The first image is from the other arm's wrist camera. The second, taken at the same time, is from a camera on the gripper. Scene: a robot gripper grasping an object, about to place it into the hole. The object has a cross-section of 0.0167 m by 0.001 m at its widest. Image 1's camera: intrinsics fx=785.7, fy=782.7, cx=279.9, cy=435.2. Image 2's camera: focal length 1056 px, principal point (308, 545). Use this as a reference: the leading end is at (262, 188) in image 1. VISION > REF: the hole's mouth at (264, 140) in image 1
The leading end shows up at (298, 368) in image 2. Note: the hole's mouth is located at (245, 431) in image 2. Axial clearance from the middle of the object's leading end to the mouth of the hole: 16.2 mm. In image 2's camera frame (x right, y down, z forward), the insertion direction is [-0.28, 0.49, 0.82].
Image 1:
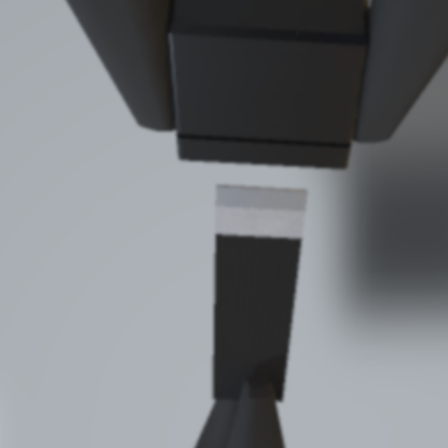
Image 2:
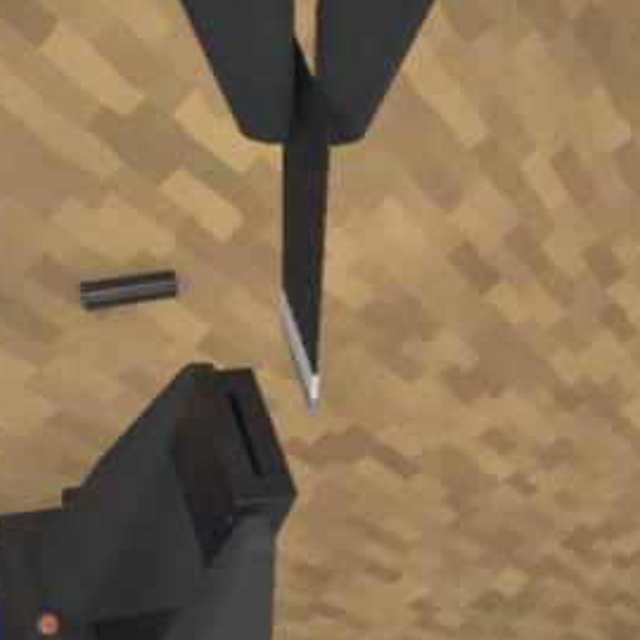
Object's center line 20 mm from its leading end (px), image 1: (256, 276)
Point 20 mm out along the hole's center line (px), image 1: (260, 222)
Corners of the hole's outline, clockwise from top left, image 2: (226, 390), (234, 390), (264, 474), (256, 475)
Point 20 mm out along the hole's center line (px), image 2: (276, 354)
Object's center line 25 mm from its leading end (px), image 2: (301, 261)
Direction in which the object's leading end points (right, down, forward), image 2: [-0.02, 0.42, 0.91]
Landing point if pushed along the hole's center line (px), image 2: (271, 429)
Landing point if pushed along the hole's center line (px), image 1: (265, 118)

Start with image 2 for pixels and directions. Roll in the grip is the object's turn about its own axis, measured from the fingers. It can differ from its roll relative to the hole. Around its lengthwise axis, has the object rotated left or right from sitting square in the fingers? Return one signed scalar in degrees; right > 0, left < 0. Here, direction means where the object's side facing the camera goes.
+17

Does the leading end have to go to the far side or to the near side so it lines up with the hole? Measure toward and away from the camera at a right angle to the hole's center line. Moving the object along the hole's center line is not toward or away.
Near side

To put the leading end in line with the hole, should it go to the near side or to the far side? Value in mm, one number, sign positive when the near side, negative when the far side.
+2.7

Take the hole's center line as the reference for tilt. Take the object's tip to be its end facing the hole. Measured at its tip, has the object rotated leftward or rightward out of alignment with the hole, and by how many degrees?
Rightward, 12°

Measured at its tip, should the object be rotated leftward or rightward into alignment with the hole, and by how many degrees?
Leftward, 12°

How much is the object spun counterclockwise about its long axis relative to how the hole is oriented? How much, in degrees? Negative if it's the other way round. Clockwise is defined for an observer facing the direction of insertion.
-1

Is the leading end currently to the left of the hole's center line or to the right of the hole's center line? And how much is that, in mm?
3.9 mm right

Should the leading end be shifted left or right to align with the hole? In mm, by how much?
3.9 mm left

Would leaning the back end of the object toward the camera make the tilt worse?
Yes

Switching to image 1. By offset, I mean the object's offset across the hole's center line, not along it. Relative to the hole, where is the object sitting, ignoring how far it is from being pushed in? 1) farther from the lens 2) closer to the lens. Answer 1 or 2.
1

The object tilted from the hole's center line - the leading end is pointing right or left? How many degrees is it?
1 degree right

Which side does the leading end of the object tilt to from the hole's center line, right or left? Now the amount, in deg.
1 degree right

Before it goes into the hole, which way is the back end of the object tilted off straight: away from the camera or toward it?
The back end is tilted 16° toward the camera.
